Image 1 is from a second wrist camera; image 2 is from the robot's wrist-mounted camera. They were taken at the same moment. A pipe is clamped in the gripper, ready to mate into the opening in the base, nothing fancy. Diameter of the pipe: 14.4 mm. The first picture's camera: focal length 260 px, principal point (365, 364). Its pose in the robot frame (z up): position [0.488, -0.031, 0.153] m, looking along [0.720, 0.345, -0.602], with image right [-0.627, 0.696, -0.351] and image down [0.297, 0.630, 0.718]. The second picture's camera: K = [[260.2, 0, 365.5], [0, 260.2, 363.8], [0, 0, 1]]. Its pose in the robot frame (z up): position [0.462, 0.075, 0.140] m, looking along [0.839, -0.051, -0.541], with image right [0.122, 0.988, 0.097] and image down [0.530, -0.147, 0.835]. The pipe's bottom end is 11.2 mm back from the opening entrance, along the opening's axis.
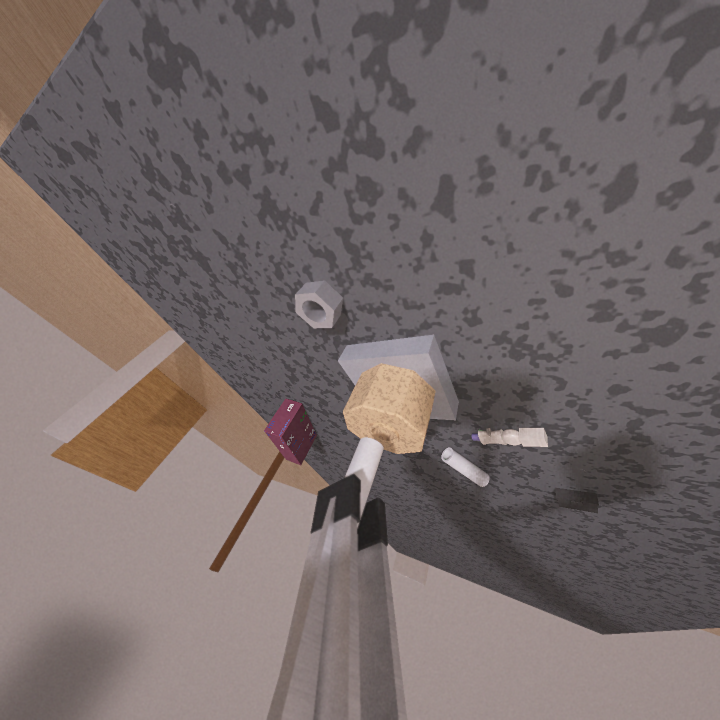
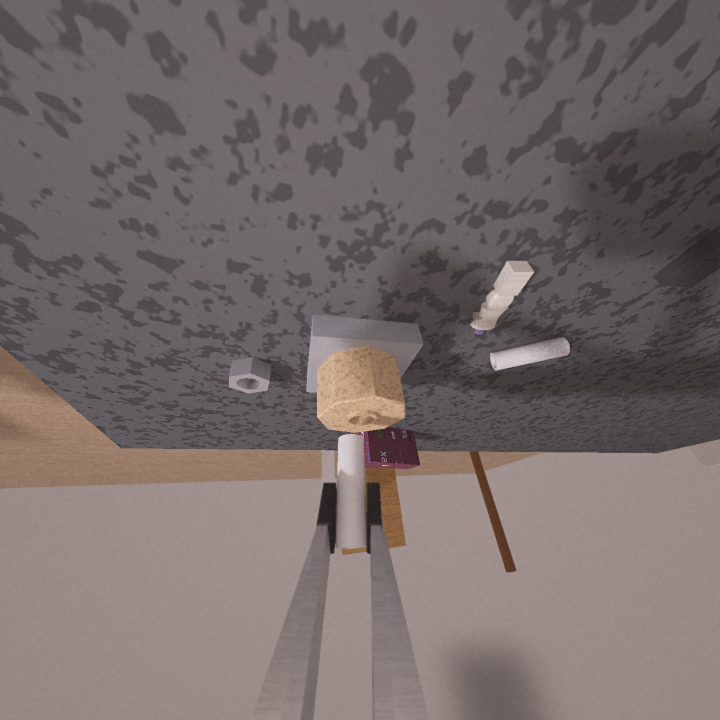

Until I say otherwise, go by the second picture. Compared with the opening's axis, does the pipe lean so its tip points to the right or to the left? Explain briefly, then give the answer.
Tip at (351, 439)
50 mm back along its center line: (351, 546)
If it were straight, that would be at (358, 545)
The difference has a component of 6.5 px to the left
At about 2.19 px/mm, that's 6.5 / 2.19 = 3.0 mm
Its tail end leans asin(3.0 / 50) = 3° that way, so its tip points to the right
=> Right

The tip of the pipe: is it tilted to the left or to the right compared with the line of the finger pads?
Left

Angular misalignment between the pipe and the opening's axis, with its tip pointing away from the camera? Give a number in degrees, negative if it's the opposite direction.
4

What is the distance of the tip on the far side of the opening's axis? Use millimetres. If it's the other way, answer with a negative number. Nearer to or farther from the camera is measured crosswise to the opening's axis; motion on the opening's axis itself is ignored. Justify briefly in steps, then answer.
The second picture: tip at (351, 439), opening at (361, 420)
The first picture: tip at (371, 445), opening at (382, 434)
Let g be the gap along the axis, d the offset away from the second picture's camera, and s the offset to the right in the second picture
s ≈ -6.8 mm
In the second picture it looks 9.9 mm out along the axis: 0.93 g + 0.36 d + 0.01 s = 9.9
In the first picture it looks -4.0 mm across the axis (right is positive): -0.69 d + 0.72 s = -4.0
Solving: g = 11.2 mm, d = -1.3 mm
=> -1.3
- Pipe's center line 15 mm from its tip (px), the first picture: (362, 469)
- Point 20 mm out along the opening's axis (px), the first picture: (371, 465)
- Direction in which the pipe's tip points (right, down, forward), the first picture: [0.34, -0.66, 0.67]
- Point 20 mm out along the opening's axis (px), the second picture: (364, 454)
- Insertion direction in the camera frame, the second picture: [-0.10, -0.84, 0.54]
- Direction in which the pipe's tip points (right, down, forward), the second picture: [-0.04, -0.80, 0.60]
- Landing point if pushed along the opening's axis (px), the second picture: (349, 420)
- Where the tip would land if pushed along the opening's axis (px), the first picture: (377, 428)
